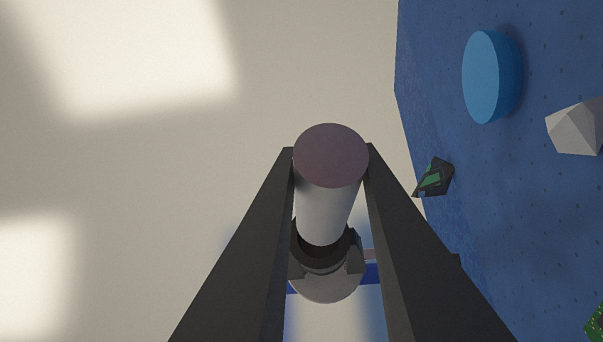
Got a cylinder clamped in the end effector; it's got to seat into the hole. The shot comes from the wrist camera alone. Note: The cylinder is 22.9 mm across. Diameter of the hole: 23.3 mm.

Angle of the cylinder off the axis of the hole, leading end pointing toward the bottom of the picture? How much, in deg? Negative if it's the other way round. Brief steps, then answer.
Leading end at (320, 221)
50 mm back along its center line: (328, 171)
If it were straight, that would be at (314, 185)
The difference has a component of 14.1 px toward the top of the picture
At about 2.86 px/mm, that's 14.1 / 2.86 = 4.9 mm
Its back end leans asin(4.9 / 50) = 6° that way, so its leading end points toward the bottom of the picture
=> 6
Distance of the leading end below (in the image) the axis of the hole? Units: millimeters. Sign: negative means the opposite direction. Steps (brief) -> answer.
Leading end at (320, 221), hole at (318, 236)
Gap along the axis ≈ 25.3 mm
Pushed straight in, it lands at (322, 232)
Its miss has a component of 3.5 px toward the top of the picture
Scale that way ≈ 1.86 px/mm
Offset = 3.5 / 1.86 = 1.9 mm
=> -1.9
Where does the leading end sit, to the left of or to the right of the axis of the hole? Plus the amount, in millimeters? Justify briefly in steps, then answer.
Leading end at (320, 221), hole at (318, 236)
Gap along the axis ≈ 25.3 mm
Pushed straight in, it lands at (322, 232)
Its miss has a component of 3.7 px to the right
Scale that way ≈ 1.86 px/mm
Offset = 3.7 / 1.86 = 2.0 mm
=> right, 2.0 mm
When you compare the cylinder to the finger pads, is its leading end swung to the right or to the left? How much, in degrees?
left, 5 degrees
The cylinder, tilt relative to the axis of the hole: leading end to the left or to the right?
left
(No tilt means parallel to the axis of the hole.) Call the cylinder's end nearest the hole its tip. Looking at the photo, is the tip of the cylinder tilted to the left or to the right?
To the left.
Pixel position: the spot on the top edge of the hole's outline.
(318, 215)
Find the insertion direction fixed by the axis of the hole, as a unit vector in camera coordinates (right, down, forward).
[0.09, 0.38, 0.92]
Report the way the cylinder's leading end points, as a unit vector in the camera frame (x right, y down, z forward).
[0.00, 0.47, 0.88]
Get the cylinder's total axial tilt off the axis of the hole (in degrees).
8 degrees
